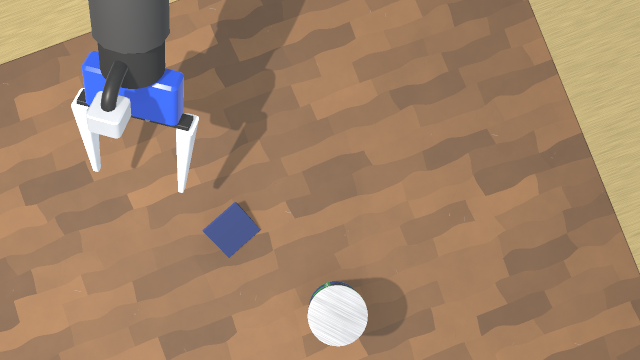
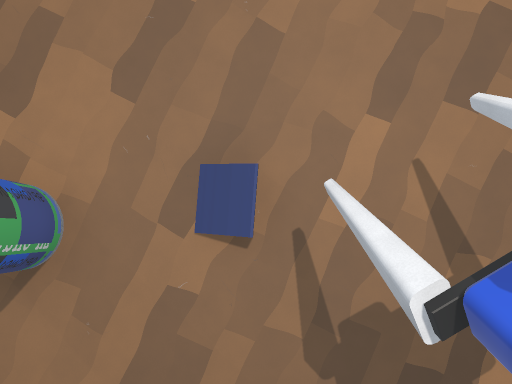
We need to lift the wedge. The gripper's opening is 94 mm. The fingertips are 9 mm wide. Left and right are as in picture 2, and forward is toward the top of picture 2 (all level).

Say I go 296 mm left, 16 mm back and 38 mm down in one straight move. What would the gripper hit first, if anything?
The can
